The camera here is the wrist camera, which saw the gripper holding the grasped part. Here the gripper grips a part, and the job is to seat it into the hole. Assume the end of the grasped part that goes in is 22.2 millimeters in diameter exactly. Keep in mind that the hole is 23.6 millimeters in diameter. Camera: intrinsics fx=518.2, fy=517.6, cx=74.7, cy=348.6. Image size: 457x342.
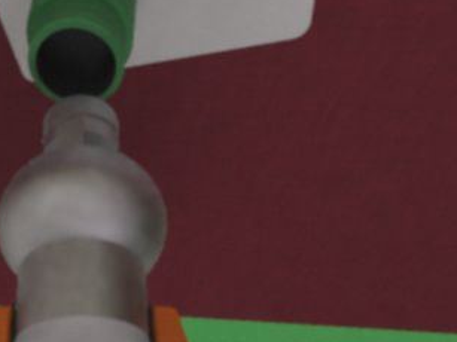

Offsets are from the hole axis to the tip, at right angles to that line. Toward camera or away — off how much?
9.1 mm away from the camera.
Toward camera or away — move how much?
9.1 mm toward the camera.
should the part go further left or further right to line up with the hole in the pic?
further left
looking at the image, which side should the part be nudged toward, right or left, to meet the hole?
left
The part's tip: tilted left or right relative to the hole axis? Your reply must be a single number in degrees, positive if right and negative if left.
-6
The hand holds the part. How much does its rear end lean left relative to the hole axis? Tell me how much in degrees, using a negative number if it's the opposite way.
-6
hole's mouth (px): (75, 67)
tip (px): (80, 124)
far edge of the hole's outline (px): (71, 100)
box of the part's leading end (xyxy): [45, 94, 116, 150]
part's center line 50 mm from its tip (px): (81, 269)
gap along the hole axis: 11.9 mm
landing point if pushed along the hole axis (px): (84, 95)
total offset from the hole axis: 9.9 mm
